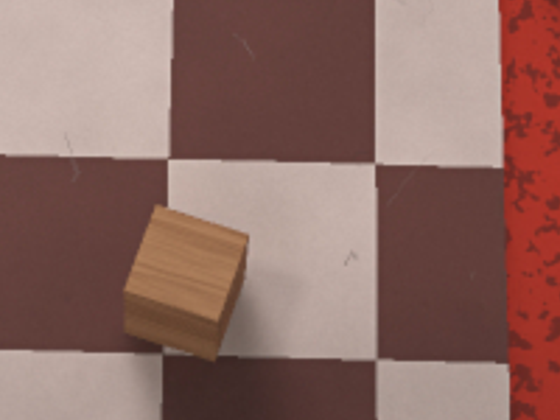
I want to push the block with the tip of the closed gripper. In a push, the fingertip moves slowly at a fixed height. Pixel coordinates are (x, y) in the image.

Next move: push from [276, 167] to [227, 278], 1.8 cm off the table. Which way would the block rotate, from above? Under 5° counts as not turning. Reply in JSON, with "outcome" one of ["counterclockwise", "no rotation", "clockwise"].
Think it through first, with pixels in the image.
In the image, it goes mostly down.
The center of mass is at [186, 284]. Projected to the push's height, it's at [186, 278].
The push's line passes right of the center of mass.
Pushing down, right of the center of mass, turns it clockwise.
Answer: {"outcome": "clockwise"}
